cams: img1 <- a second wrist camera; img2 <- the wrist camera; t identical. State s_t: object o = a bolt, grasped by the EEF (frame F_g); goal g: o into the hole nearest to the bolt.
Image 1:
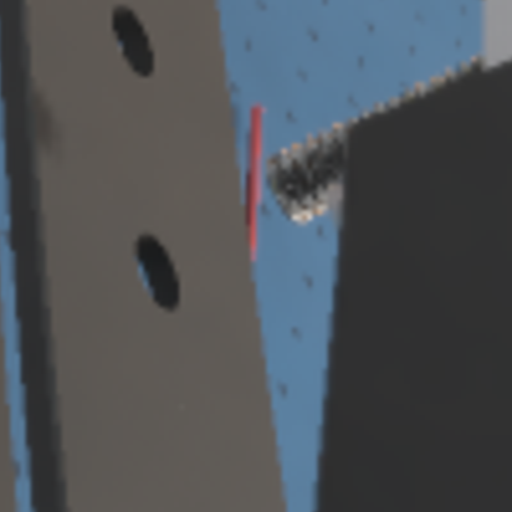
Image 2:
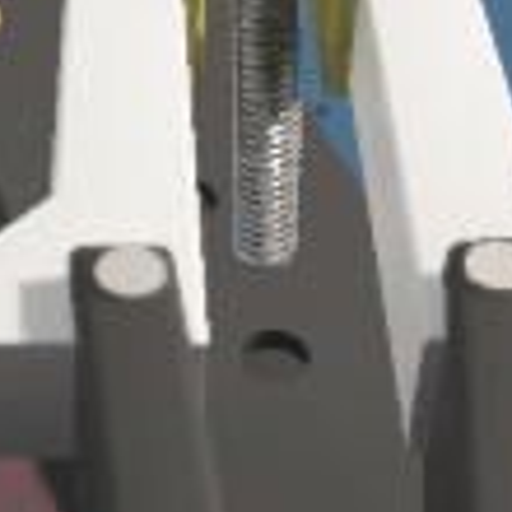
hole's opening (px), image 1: (157, 271)
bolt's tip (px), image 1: (283, 190)
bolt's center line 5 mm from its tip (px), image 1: (337, 164)
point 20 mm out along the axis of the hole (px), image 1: (379, 186)
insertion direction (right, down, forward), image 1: [-0.89, 0.39, 0.22]
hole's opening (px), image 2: (273, 355)
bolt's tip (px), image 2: (265, 248)
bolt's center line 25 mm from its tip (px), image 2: (266, 28)
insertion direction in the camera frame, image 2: [-0.02, 0.85, 0.52]
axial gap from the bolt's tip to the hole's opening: 12.2 mm
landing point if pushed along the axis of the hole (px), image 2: (256, 339)
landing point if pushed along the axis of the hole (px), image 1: (150, 242)
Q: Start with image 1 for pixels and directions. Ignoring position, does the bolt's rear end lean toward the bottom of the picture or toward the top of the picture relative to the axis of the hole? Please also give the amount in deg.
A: up, 4°
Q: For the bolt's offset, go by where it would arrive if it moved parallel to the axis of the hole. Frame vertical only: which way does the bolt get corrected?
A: Toward the bottom
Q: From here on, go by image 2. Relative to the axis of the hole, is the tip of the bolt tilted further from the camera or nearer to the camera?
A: nearer
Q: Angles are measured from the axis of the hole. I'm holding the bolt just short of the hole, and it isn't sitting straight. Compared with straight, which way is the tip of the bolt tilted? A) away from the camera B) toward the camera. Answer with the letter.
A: B
